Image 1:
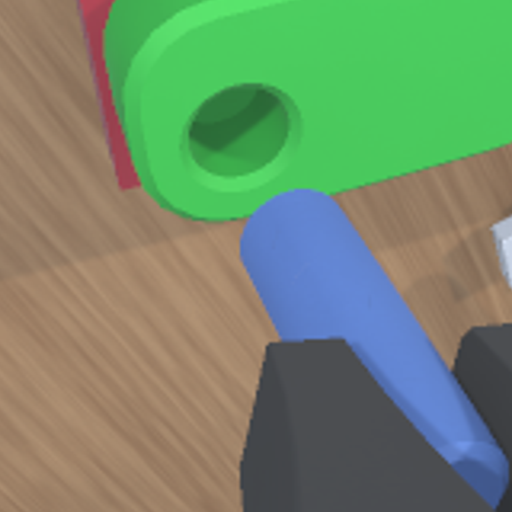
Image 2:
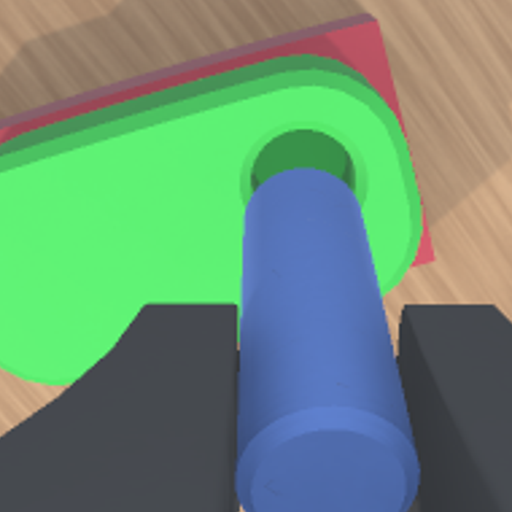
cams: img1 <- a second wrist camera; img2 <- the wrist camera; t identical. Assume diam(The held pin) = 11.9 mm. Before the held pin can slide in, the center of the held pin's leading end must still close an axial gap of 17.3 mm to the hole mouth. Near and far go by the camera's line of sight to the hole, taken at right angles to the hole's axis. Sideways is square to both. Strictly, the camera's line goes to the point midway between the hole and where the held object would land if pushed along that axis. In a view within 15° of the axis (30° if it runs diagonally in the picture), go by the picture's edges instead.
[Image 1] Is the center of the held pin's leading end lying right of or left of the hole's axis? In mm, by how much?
Right, 0.4 mm
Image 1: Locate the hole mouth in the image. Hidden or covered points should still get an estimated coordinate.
[242, 139]
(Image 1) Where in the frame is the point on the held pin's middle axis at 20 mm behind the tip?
[354, 342]
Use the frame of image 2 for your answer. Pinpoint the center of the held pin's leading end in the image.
[302, 219]
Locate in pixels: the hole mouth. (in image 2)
[304, 183]
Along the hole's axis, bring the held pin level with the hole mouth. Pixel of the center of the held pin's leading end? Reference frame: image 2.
[295, 176]
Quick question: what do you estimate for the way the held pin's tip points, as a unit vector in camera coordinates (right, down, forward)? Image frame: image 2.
[0.00, -0.51, 0.86]
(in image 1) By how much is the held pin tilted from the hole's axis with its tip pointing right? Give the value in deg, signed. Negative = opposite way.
-4
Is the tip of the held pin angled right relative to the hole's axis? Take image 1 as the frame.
No
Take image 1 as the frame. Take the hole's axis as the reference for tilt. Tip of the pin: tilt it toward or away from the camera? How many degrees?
Toward, 6°
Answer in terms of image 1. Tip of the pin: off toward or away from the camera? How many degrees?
Away, 6°
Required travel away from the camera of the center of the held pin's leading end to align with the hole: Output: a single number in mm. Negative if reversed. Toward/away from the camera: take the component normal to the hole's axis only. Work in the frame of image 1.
-1.2
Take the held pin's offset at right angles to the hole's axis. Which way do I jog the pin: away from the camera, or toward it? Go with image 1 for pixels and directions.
toward
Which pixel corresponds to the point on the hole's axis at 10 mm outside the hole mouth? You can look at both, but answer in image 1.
[264, 187]
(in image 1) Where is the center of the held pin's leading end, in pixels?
[290, 233]
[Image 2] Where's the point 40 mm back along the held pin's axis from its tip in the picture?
[326, 468]
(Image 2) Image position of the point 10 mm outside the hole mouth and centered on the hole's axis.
[308, 207]
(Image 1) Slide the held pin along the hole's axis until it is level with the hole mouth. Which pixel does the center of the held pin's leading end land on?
[248, 145]
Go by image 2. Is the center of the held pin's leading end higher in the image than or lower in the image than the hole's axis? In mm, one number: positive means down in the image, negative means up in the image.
-0.9
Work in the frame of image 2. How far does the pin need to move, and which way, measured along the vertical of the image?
0.9 mm toward the bottom
